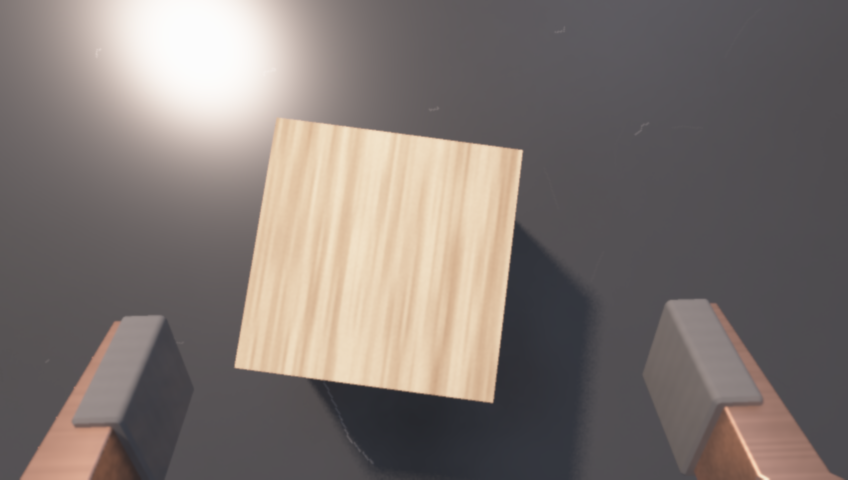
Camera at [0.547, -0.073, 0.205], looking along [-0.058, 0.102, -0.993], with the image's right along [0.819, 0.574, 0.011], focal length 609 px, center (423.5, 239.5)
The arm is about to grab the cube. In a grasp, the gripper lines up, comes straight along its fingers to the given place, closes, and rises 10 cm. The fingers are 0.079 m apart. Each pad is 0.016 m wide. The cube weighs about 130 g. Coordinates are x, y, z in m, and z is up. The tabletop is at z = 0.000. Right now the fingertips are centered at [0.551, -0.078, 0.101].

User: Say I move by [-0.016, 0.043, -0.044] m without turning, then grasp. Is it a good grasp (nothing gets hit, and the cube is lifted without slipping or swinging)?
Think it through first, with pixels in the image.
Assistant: Open fingertips: [303, 159] and [622, 150]
Their height above the table: 0.058 m
Way in: a finger hits the cube at [277, 217].
Answer: No.

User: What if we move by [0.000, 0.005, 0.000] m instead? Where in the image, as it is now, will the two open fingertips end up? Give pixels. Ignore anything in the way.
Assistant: [201, 327] and [668, 313]

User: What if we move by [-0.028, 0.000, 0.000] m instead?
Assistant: [51, 258] and [515, 244]

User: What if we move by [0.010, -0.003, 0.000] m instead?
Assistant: [220, 404] and [694, 389]
